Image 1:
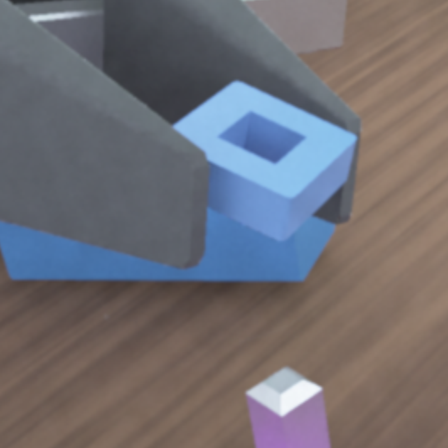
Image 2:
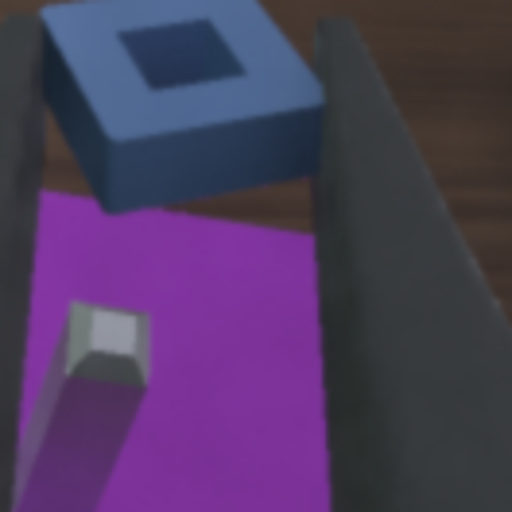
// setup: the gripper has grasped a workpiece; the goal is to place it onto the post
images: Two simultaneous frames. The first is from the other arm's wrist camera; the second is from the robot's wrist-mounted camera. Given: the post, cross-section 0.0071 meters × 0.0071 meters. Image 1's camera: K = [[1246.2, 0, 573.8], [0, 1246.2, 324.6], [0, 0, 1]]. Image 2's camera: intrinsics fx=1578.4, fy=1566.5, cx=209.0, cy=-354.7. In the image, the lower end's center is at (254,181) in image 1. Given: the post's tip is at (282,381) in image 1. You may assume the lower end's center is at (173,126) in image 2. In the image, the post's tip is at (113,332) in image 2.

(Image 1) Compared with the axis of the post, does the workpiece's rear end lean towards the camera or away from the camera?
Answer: towards
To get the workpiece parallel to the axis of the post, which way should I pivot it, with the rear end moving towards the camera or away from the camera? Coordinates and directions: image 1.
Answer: away
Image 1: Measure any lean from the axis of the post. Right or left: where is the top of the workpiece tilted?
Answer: right
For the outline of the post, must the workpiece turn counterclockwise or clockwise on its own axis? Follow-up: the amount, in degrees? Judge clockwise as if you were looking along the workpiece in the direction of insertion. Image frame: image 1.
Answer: clockwise, 20°
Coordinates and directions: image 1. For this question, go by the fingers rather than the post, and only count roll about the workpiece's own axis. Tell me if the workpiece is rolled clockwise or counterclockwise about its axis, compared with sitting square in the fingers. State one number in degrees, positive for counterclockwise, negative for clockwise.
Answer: 22
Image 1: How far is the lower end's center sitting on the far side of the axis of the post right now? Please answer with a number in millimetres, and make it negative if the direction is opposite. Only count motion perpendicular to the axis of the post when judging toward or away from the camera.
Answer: 3.0
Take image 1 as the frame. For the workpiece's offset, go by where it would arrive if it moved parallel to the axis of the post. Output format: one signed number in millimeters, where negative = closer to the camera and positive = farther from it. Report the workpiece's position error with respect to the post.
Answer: 3.0
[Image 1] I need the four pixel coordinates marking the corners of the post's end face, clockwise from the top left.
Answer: (262,382), (284,368), (303,380), (281,394)
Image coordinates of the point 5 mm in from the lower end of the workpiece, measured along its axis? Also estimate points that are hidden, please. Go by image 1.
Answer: (260,147)
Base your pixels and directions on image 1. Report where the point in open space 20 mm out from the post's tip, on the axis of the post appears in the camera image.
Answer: (262,259)
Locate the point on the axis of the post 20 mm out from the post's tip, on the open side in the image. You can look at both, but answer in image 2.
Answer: (170,187)
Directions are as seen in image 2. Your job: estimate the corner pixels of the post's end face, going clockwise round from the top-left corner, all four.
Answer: (93,309), (135,316), (134,355), (90,349)
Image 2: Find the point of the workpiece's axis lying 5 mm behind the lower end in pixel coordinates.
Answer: (179,71)
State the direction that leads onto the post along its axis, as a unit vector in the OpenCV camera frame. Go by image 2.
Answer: [-0.26, 0.81, 0.52]
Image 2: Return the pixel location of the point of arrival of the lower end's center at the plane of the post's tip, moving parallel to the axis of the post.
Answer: (88,351)
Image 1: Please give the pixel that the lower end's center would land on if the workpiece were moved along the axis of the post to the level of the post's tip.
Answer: (284,366)
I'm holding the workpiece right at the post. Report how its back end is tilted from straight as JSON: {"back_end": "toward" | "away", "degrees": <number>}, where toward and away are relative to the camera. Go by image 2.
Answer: {"back_end": "away", "degrees": 10}
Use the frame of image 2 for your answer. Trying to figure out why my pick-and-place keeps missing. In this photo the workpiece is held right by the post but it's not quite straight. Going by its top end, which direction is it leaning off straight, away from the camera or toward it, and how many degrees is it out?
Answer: Away from the camera, 10°
